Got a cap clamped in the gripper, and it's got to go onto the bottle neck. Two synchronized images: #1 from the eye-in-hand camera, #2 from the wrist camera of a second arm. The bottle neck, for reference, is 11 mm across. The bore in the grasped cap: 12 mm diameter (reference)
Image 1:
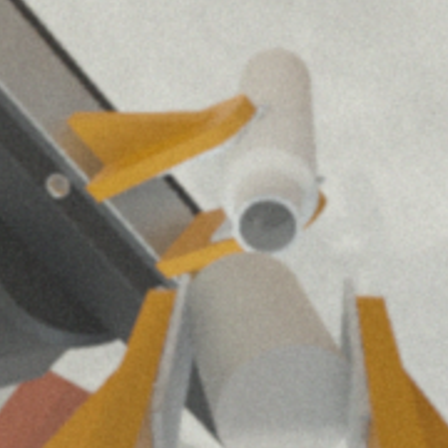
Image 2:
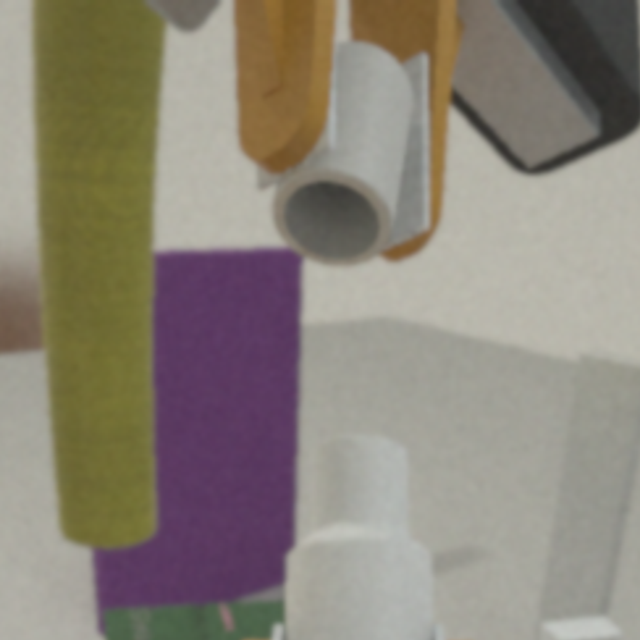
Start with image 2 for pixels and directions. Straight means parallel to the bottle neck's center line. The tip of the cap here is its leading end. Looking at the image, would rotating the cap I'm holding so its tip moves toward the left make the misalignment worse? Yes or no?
Yes
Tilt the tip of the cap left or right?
Right
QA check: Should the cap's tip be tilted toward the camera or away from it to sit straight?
The tip should be tilted 12.5° away from the camera.
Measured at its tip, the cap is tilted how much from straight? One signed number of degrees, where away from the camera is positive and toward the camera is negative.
-12.5°
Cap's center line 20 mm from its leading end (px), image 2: (353, 111)
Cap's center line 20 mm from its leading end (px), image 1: (281, 394)
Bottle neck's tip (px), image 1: (267, 226)
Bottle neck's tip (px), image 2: (360, 453)
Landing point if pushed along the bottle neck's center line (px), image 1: (252, 209)
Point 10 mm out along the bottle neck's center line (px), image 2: (360, 373)
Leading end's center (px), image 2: (331, 222)
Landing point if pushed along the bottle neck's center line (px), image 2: (328, 452)
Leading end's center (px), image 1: (242, 306)
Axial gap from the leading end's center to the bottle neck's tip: 30.0 mm
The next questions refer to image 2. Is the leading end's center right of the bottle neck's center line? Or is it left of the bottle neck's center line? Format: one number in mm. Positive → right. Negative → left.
-3.7
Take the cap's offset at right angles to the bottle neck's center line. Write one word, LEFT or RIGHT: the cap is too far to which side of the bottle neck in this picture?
LEFT
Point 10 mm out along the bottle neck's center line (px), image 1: (266, 255)
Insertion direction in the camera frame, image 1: [0.04, -0.48, 0.88]
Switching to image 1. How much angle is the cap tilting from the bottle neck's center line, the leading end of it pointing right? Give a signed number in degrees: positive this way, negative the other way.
-14.3
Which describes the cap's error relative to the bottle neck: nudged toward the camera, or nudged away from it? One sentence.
It's nudged toward the camera.
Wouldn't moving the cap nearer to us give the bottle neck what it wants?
No
